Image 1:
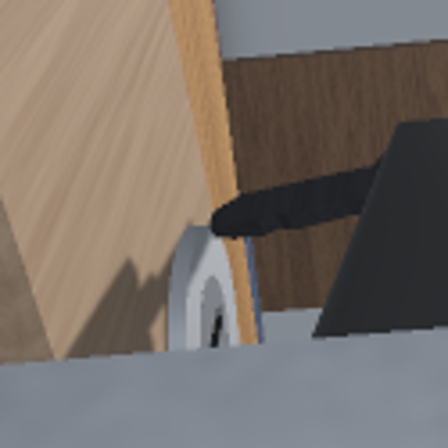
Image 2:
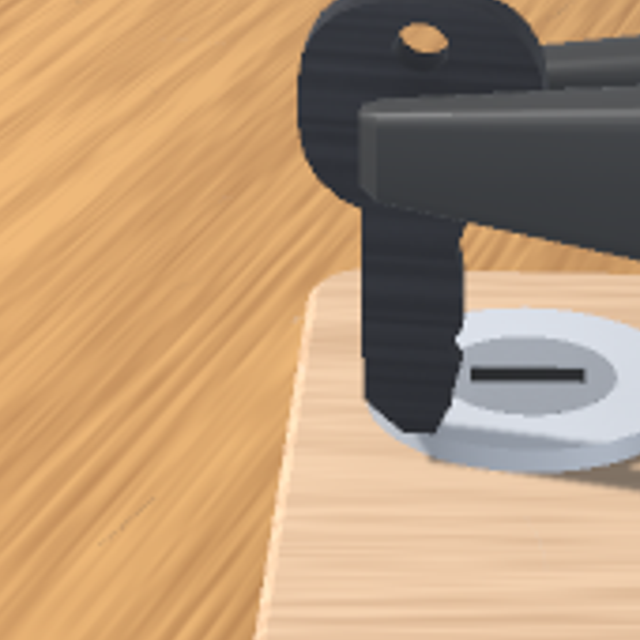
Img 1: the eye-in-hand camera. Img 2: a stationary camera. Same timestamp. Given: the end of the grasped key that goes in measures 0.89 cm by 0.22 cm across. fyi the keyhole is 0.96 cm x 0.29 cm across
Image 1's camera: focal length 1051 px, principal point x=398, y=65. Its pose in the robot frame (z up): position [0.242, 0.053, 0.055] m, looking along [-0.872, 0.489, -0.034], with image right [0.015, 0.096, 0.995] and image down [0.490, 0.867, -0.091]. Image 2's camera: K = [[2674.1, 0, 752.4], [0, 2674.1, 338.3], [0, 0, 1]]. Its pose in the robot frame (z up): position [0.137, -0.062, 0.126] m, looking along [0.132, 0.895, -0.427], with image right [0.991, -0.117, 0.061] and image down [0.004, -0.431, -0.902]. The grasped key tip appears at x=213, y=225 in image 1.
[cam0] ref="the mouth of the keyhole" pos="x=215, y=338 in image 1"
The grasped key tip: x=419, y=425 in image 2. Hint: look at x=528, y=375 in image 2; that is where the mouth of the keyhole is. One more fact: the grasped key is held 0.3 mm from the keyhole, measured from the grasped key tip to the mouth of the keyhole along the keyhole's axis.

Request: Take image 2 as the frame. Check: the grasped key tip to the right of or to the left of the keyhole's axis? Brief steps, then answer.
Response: Leading end at x=419, y=425, keyhole at x=528, y=375
Gap along the axis ≈ 0.3 mm
Pushed straight in, it lands at x=419, y=428
Its miss has a component of 107.6 px to the left
Scale that way ≈ 12.17 px/mm
Offset = 107.6 / 12.17 = 8.8 mm
So: Left
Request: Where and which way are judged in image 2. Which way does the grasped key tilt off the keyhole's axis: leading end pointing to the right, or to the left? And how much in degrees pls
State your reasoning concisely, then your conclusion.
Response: Leading end at x=419, y=425
30 mm back along its center line: x=423, y=99
If it were straight, that would be at x=422, y=73
The difference has a component of 2.1 px to the right
At about 13.4 px/mm, that's 2.1 / 13.4 = 0.2 mm
Its tail end leans asin(0.2 / 30) = 0° that way
So: 0°
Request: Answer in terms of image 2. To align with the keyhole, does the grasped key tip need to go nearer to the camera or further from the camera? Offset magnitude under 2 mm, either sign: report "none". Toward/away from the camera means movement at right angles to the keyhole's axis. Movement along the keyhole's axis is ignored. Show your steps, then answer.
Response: Image 2: leading end at x=419, y=425, keyhole at x=528, y=375
Image 1: leading end at x=213, y=225, keyhole at x=215, y=338
Let g be the gap along the axis, d the offset away from image 2's camera, and s the offset to the right in image 2
s ≈ -8.8 mm
In image 2 it looks -4.3 mm out along the axis: 0.9 g + 0.44 d + 0.01 s = -4.3
In image 1 it looks -13.4 mm across the axis (down is positive): 0.75 d + 0.66 s = -13.4
Solving: g = 0.3 mm, d = -10.1 mm
So: Further
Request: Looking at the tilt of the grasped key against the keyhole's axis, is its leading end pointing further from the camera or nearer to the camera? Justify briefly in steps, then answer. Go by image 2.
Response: If it were straight, the grasped key would be seen about 63° from end-on
It's seen about 54° from end-on
Its tail end leans 63 - 54 = 9° nearer to the camera, so its leading end points further from the camera
So: Further
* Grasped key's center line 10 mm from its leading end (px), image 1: x=291, y=208
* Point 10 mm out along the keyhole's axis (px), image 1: x=297, y=331
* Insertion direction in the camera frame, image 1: [-1.00, 0.09, 0.03]
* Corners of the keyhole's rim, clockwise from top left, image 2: x=471, y=366, x=585, y=368, x=585, y=383, x=471, y=381
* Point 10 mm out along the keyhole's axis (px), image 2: x=531, y=266
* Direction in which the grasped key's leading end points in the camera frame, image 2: [-0.08, 0.83, 0.56]
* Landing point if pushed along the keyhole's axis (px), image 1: x=210, y=225
